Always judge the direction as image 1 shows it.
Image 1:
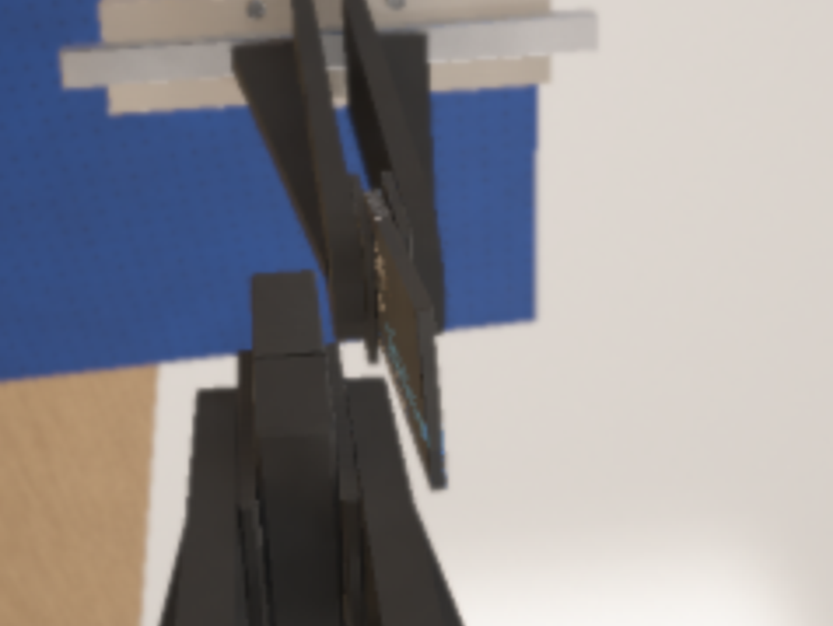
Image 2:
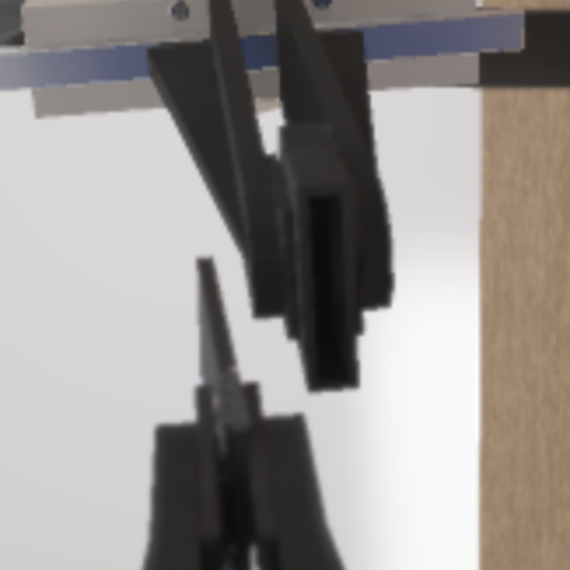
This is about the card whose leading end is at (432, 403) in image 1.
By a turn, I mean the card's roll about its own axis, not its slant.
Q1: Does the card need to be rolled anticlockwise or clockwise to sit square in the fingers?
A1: clockwise
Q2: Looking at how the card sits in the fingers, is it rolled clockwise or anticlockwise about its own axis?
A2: anticlockwise
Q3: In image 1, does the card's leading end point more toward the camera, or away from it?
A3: toward
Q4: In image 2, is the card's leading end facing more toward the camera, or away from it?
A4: away
